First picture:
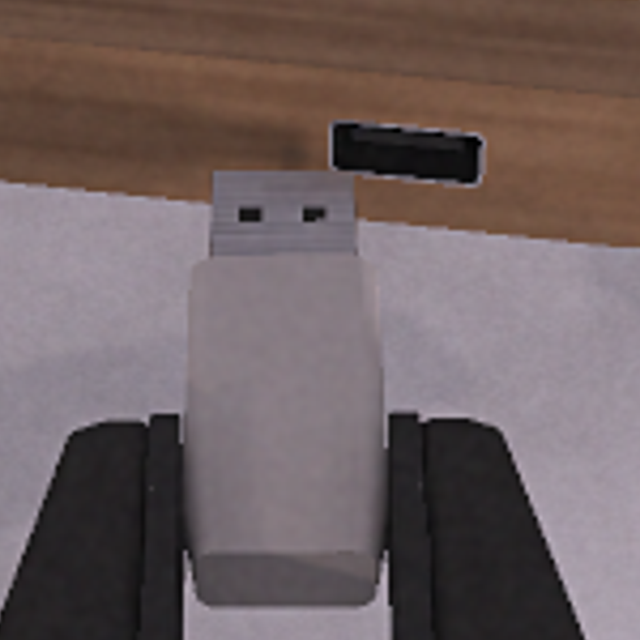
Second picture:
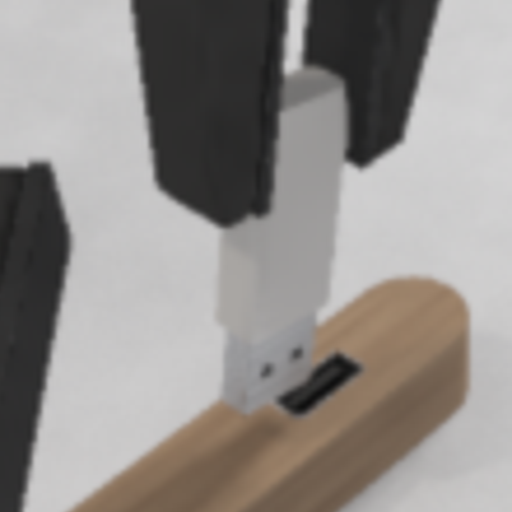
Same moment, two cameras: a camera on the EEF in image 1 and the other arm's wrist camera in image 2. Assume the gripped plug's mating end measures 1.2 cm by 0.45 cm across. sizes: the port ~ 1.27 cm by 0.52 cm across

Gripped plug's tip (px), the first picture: (282, 189)
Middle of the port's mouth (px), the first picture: (406, 153)
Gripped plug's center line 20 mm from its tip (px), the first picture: (284, 356)
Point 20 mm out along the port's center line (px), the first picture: (373, 310)
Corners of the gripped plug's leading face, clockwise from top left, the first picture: (211, 169), (354, 168), (353, 209), (212, 210)
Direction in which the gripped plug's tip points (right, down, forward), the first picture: [0.00, -0.74, 0.67]
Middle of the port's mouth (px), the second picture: (318, 384)
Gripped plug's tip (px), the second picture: (266, 390)
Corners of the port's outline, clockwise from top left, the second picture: (271, 401), (337, 351), (365, 368), (300, 419)
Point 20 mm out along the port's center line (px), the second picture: (311, 267)
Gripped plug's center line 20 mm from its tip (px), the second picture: (277, 257)
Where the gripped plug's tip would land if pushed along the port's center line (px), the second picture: (269, 424)
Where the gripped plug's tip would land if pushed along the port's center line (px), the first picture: (294, 144)
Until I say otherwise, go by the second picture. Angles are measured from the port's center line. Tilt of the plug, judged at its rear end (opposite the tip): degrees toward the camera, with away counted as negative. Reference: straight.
-6.6°
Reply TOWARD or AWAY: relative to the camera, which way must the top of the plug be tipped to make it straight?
TOWARD
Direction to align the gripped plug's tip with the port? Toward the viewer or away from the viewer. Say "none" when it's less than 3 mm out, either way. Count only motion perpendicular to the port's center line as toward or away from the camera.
Away
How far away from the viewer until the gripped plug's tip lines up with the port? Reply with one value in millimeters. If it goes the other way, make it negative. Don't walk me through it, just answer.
+6.8
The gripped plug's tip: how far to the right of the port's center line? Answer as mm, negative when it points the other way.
-6.9
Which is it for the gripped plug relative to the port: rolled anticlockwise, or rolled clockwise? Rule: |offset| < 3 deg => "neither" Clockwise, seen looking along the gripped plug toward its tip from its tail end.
neither
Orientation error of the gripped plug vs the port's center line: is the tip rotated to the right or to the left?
Left
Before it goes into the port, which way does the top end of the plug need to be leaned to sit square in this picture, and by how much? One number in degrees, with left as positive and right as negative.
7.7°
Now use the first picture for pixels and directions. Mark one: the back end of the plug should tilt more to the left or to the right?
left
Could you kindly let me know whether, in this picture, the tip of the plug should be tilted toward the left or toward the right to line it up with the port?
The tip should be tilted toward the right.
